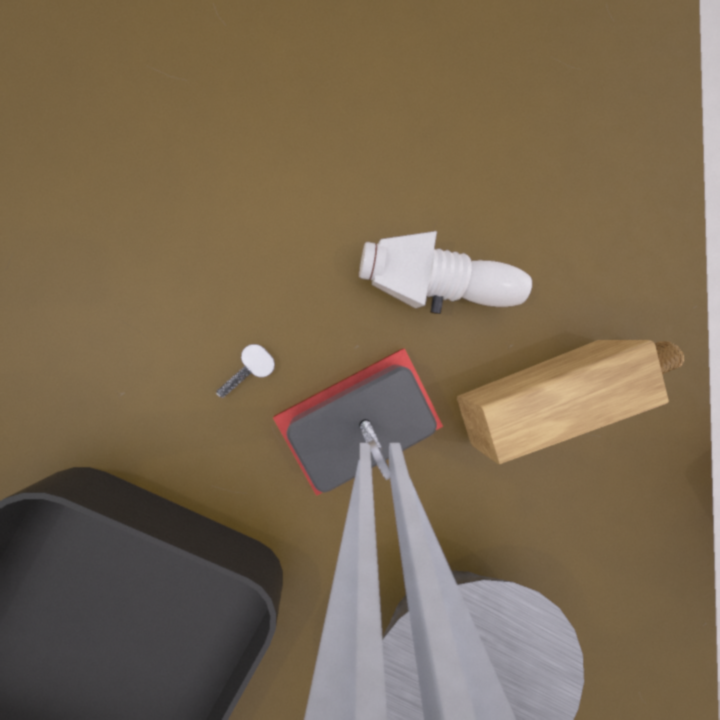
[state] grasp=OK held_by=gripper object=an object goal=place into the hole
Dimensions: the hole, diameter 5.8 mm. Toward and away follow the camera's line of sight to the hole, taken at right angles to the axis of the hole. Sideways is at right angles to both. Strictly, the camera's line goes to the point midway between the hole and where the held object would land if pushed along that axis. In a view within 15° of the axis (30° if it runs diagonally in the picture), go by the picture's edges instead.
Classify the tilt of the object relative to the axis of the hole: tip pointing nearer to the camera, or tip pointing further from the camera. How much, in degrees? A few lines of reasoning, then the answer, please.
Tip at (365, 425)
30 mm back along its center line: (383, 467)
If it were straight, that would be at (375, 447)
The difference has a component of 22.3 px further from the camera
At about 2.57 px/mm, that's 22.3 / 2.57 = 8.7 mm
Its rear end leans asin(8.7 / 30) = 17° that way, so its tip points nearer to the camera
Answer: Nearer, 17°
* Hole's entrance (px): (365, 425)
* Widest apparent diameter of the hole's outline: 12 px
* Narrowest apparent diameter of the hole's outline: 12 px
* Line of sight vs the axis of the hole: 17°
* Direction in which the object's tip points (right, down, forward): [-0.21, -0.33, 0.92]
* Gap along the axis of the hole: 0.8 mm
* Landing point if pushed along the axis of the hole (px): (365, 425)
